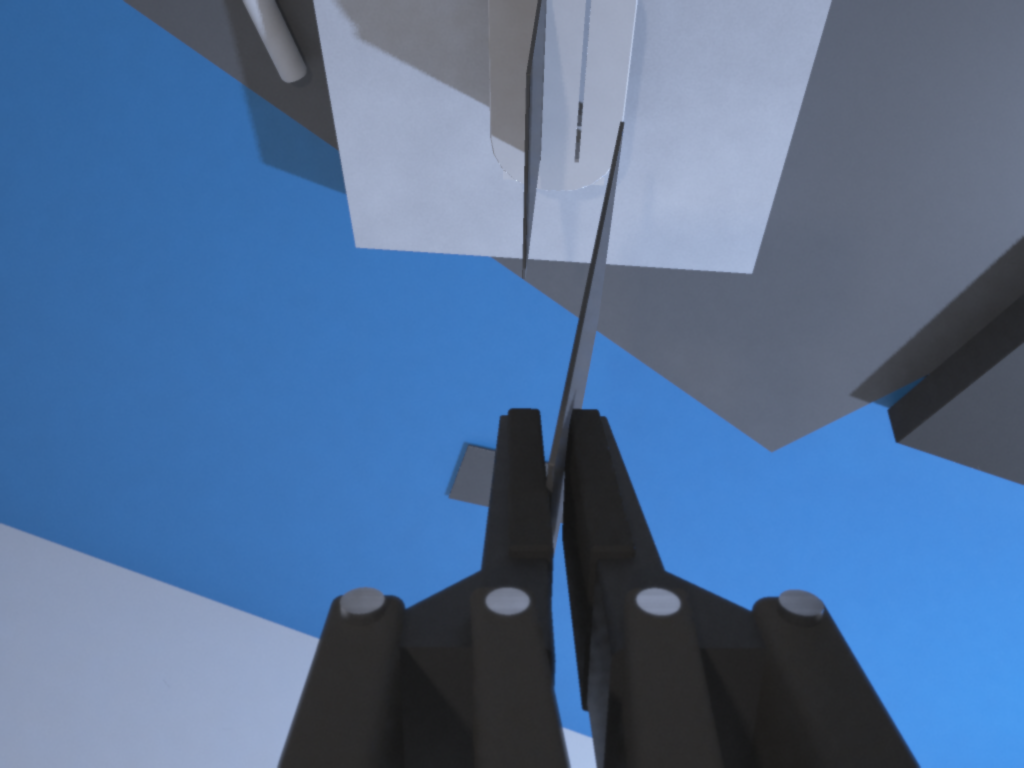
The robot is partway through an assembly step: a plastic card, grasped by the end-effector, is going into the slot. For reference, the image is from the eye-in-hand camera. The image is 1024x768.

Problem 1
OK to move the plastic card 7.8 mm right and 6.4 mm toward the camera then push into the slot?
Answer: No. That move goes the wrong way. Tilt the plastic card's rear end 6° right, pivoting on its tip. Shift the plastic card 7.8 mm left and 6.4 mm toward the camera. Then slide it straight in.
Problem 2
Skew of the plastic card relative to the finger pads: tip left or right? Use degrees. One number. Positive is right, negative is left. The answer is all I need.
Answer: 11
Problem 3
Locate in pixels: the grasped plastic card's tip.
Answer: [608, 229]
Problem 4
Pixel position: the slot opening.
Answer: [583, 73]
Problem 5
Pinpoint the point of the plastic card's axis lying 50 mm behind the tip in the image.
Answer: [575, 395]
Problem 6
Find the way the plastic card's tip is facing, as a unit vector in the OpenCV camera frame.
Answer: [0.19, -0.73, 0.65]
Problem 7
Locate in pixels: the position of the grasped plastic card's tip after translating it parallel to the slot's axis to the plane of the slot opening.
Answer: [611, 96]
